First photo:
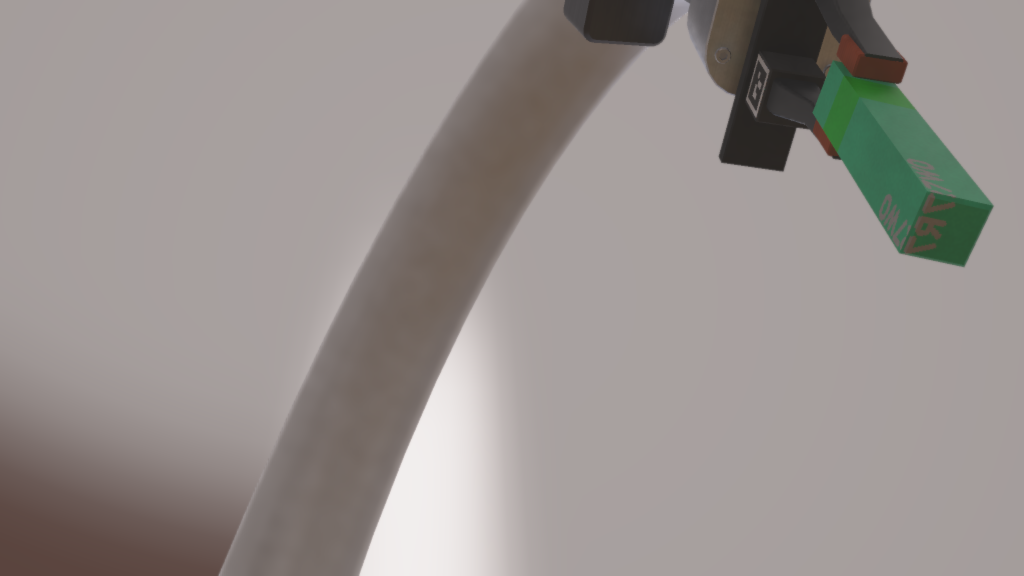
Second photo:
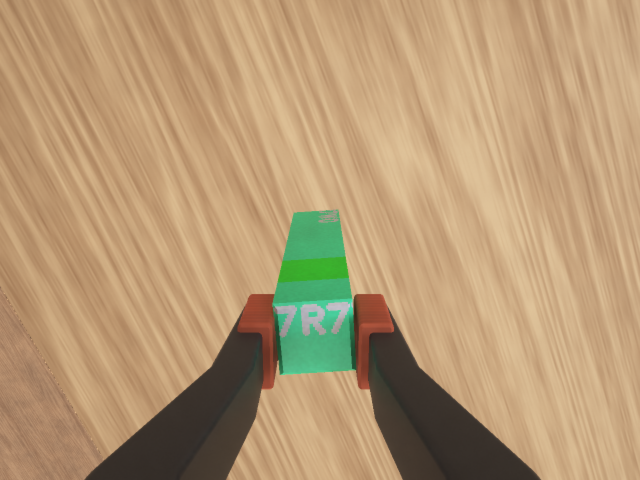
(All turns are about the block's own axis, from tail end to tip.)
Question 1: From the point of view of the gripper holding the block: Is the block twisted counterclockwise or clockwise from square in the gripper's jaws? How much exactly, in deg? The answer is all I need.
4 deg counterclockwise
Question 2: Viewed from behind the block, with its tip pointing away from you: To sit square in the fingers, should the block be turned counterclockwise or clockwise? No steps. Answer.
clockwise
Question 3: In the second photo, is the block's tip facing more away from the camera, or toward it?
away
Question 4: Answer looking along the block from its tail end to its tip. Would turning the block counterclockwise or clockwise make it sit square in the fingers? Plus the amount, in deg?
4 deg clockwise
